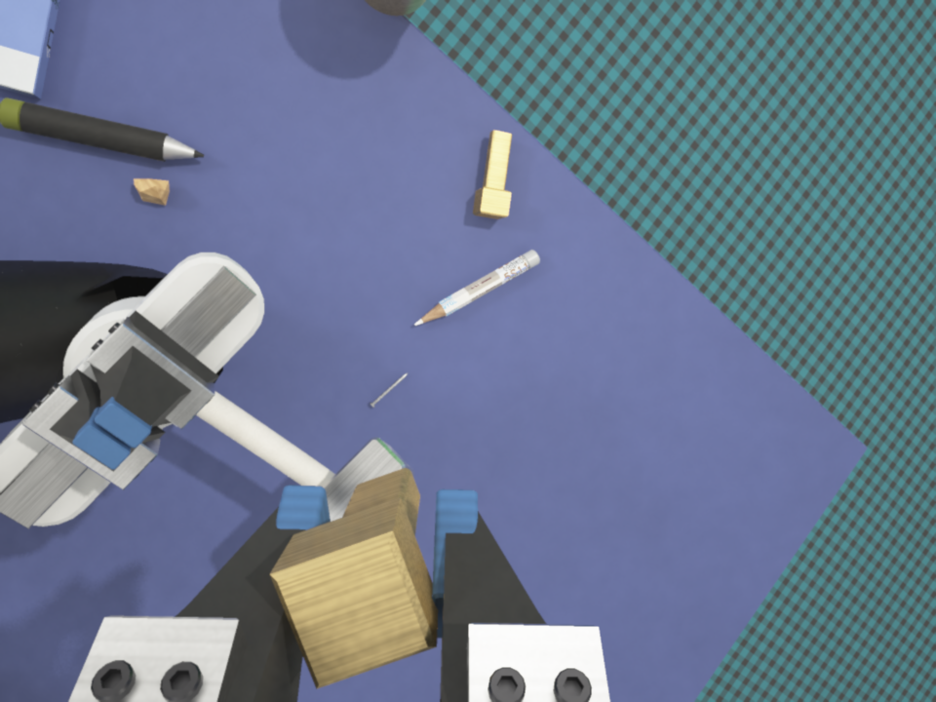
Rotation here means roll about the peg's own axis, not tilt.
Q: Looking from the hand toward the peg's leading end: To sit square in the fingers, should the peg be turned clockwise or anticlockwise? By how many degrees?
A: 22 degrees clockwise
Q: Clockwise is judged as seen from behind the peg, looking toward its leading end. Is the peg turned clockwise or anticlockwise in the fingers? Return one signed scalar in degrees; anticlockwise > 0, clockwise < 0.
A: 22
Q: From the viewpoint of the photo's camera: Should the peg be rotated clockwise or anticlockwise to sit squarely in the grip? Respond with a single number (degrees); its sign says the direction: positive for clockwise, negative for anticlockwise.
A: 22
